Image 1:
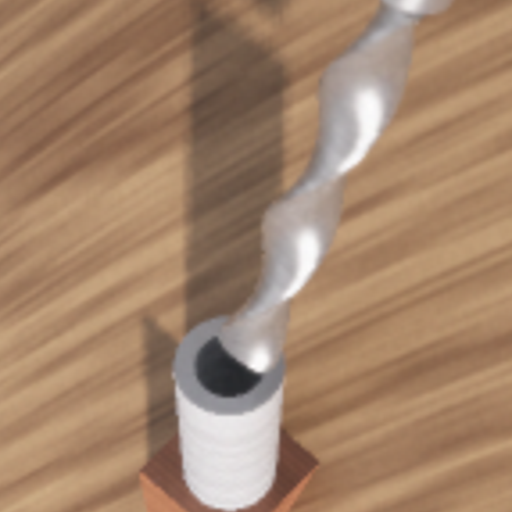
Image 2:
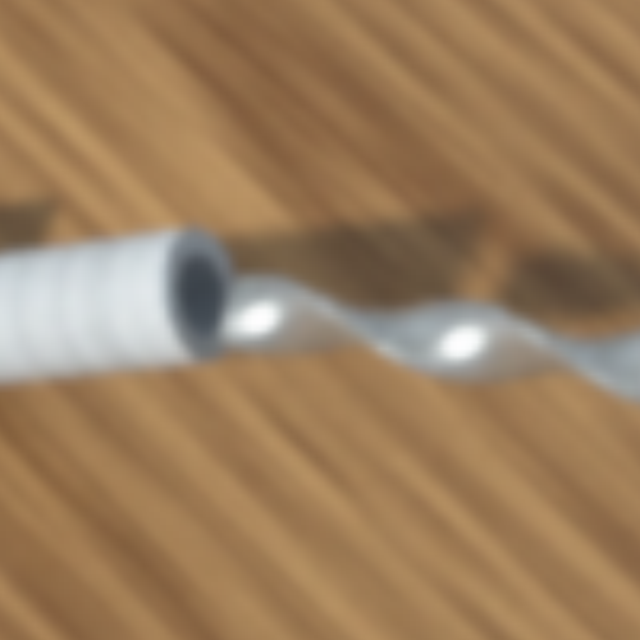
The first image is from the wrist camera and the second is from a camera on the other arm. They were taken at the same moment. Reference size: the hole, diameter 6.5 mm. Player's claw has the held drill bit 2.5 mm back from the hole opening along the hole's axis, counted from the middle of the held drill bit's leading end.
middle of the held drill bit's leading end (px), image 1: (245, 351)
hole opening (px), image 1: (229, 365)
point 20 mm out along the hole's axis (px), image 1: (230, 252)
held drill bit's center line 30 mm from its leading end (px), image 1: (352, 105)
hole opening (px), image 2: (201, 294)
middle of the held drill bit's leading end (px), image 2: (233, 310)
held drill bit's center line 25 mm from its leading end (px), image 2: (572, 355)
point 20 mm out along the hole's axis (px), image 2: (441, 265)
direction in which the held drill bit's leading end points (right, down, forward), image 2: [-0.86, -0.10, 0.50]
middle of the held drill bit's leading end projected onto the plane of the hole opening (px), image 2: (204, 313)
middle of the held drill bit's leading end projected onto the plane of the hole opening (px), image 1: (245, 363)
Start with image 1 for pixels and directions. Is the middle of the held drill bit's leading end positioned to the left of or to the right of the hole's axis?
right
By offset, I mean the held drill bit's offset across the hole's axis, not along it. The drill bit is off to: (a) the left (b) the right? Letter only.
b
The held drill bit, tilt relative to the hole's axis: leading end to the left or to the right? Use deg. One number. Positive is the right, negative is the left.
-13.3
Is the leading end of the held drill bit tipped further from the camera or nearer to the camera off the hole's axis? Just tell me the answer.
nearer
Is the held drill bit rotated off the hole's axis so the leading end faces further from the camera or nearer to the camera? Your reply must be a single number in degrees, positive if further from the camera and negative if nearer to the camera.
-11.9
